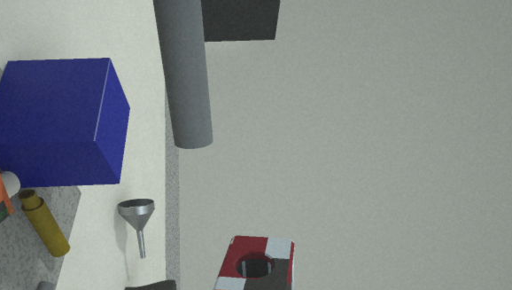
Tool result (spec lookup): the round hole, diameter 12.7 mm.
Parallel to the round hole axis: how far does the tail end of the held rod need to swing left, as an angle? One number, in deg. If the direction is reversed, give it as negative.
1
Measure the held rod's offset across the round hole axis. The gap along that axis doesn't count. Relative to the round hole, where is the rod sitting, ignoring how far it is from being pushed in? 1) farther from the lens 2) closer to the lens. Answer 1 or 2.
1
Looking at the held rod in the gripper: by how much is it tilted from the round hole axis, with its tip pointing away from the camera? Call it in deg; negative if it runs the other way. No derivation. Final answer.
1
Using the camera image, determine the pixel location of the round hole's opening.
(254, 264)
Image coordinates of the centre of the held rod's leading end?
(193, 142)
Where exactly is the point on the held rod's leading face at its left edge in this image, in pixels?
(174, 143)
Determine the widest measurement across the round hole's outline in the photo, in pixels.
39 px
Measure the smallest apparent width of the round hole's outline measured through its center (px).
24 px
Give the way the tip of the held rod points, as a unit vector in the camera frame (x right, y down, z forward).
[0.04, 0.85, 0.52]
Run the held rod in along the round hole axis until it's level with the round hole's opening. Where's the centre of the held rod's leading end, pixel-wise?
(210, 261)
